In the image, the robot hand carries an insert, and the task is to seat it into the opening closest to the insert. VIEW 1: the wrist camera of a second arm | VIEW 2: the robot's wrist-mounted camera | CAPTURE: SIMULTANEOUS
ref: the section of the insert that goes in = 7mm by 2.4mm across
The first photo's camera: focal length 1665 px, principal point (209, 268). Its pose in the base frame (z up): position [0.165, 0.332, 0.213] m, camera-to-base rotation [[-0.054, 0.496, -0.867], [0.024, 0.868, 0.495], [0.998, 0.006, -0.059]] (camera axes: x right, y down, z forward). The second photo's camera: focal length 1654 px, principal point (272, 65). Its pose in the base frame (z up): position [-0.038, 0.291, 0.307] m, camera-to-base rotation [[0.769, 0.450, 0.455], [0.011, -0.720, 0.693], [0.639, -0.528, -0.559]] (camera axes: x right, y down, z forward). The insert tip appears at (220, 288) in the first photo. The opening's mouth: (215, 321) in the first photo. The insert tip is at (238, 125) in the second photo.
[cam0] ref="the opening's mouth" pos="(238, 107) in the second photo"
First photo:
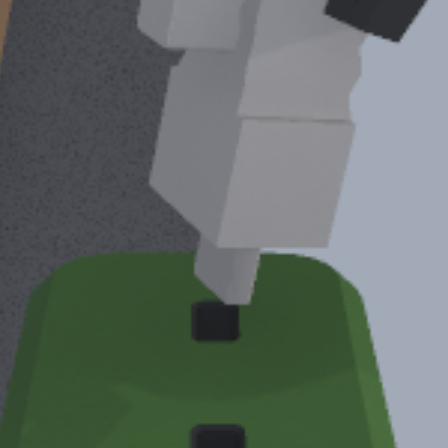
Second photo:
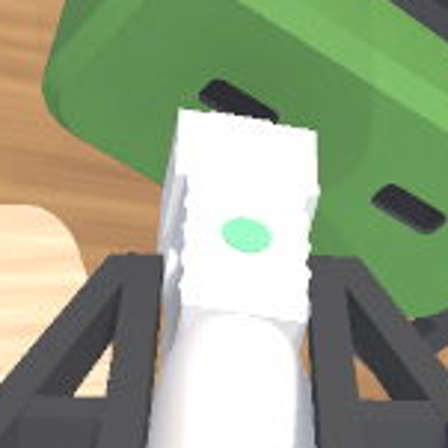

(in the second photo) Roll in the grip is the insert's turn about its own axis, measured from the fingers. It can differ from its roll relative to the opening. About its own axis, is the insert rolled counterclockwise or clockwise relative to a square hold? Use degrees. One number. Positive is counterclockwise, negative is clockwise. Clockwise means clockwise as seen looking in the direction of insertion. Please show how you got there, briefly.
Across its tip, its midline runs from (205, 119) to (271, 130)
Square in the fingers, that would run from (204, 124) to (272, 125)
So it's rolled about 10° clockwise
Final answer: -10
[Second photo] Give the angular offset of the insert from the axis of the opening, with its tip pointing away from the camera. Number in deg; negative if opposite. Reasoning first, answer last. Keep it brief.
If it were straight, the insert would be seen about 43° from end-on
It's seen about 34° from end-on
Its tail end leans 43 - 34 = 9° closer to the camera, so its tip points farther from the camera
Final answer: 9
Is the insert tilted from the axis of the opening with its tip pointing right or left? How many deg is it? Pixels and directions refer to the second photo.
left, 4°
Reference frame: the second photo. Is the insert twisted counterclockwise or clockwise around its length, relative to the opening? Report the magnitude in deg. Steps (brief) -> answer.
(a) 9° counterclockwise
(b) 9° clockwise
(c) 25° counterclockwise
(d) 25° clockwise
Across its tip, its midline runs from (205, 119) to (271, 130)
Matched to the opening, that would run from (211, 108) to (265, 141)
So it's rolled about 25° counterclockwise
Final answer: c
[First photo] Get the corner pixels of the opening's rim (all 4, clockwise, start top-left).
(195, 302), (233, 302), (235, 340), (195, 340)
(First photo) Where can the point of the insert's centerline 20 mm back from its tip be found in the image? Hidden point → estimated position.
(267, 67)
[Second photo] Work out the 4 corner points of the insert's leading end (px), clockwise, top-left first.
(207, 110), (273, 120), (269, 140), (203, 129)
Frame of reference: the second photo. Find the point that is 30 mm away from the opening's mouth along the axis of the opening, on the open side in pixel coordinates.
(204, 326)
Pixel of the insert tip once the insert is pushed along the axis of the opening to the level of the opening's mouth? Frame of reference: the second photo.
(241, 104)
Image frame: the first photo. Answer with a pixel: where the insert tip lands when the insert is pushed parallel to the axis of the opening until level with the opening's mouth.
(220, 321)
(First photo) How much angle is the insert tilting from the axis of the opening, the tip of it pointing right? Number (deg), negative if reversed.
-11
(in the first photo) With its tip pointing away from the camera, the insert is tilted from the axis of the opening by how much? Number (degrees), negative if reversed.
-1
